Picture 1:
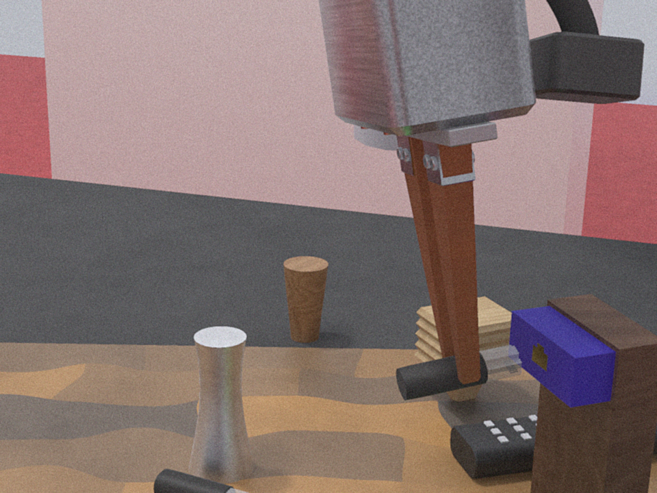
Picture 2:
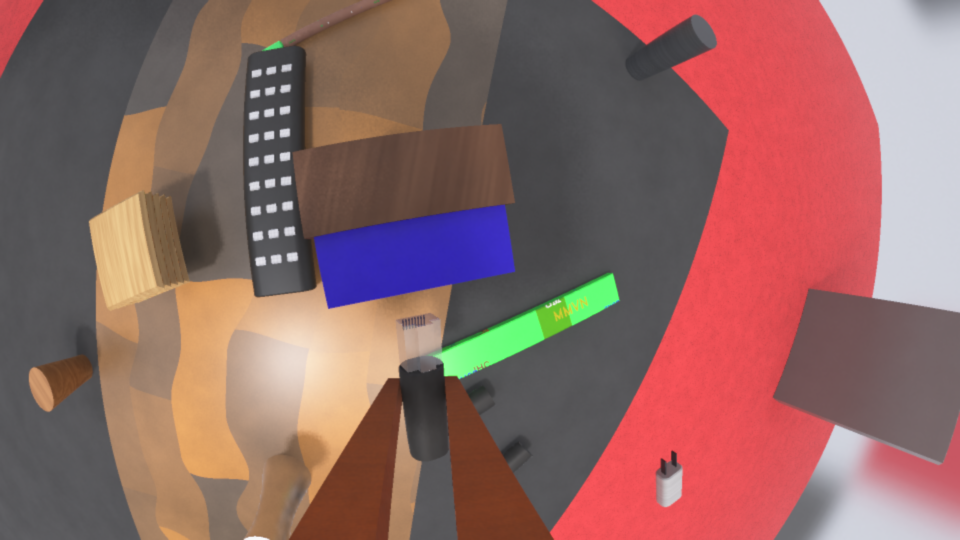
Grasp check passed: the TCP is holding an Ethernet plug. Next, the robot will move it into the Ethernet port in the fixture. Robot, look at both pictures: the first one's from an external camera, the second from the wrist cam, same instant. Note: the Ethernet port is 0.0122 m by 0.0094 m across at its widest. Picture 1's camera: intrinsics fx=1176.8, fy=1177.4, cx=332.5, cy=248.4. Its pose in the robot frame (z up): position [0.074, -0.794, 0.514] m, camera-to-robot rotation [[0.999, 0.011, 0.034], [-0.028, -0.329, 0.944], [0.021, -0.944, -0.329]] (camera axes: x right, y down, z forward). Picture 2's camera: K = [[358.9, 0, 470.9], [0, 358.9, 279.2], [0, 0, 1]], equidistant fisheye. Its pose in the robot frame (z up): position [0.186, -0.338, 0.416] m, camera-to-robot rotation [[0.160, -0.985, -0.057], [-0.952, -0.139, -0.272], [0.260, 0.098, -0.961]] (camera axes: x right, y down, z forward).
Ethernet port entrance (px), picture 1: (539, 357)
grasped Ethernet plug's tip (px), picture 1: (516, 359)
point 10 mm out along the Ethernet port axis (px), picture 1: (518, 361)
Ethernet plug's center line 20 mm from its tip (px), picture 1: (470, 369)
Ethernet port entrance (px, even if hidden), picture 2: (418, 285)
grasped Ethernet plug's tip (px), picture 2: (417, 318)
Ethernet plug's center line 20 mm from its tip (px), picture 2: (422, 378)
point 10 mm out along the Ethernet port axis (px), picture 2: (425, 318)
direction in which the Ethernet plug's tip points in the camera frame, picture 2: [-0.02, -0.97, -0.24]
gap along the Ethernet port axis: 10 mm
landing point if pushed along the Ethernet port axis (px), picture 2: (411, 286)
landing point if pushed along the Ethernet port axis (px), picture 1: (536, 356)

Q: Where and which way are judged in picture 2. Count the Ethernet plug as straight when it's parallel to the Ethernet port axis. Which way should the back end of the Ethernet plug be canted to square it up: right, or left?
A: It should be canted right.

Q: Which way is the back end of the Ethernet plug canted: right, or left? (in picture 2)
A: It's canted left.

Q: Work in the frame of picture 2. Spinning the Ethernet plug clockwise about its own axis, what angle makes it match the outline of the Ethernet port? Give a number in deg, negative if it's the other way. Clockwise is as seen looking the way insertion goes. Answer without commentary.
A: -16

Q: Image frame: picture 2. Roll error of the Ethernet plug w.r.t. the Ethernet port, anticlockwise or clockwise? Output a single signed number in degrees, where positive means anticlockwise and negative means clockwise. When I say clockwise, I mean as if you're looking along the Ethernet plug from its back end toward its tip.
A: -16

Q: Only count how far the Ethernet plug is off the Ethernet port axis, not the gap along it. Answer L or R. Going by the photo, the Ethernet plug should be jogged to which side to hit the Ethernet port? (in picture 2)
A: R

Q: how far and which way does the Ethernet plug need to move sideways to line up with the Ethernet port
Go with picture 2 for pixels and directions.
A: 2 mm right

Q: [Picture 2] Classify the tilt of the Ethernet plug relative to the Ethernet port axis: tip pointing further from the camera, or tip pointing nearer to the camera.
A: nearer

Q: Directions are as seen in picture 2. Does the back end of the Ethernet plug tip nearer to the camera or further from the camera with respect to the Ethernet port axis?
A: further
